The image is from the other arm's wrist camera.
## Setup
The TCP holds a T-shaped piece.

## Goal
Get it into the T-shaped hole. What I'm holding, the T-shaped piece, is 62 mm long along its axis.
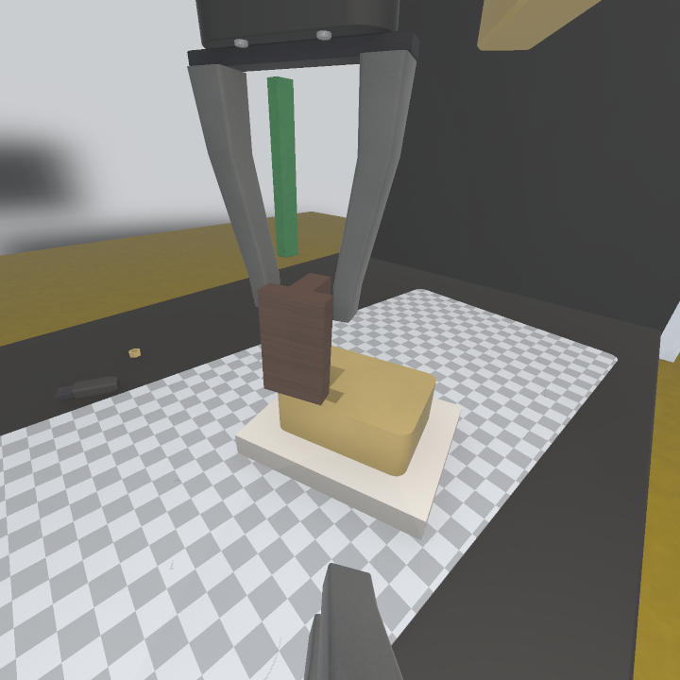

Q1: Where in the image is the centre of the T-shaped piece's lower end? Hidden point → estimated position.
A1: (305, 379)
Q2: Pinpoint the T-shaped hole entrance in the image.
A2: (324, 380)
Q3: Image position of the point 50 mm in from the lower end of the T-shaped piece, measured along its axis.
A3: (306, 305)
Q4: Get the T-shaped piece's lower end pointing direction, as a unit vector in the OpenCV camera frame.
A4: [-0.06, 0.87, 0.49]
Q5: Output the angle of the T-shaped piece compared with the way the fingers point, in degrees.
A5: 2.7°
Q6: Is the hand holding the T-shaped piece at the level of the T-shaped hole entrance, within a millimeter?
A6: No
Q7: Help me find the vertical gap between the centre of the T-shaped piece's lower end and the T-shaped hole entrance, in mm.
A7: 16.1 mm
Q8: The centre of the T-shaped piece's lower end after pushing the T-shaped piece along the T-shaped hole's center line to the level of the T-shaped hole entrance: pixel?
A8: (306, 400)
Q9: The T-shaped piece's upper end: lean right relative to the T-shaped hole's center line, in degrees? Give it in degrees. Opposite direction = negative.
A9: 1.4
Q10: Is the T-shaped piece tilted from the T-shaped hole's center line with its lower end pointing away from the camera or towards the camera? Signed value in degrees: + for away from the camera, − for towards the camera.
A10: 0.7
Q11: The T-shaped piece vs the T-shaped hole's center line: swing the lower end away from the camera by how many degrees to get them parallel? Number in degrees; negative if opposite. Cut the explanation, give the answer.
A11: -0.7
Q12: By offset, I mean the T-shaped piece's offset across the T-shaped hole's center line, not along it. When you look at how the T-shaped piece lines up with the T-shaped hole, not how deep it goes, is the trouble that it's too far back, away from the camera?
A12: No
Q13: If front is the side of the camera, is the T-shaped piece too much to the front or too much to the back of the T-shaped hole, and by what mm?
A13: Too much to the front, 21.7 mm.
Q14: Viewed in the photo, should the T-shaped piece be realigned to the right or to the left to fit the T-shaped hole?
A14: Right
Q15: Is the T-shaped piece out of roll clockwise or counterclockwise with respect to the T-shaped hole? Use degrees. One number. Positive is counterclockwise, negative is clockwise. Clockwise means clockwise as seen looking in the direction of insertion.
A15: 6.3
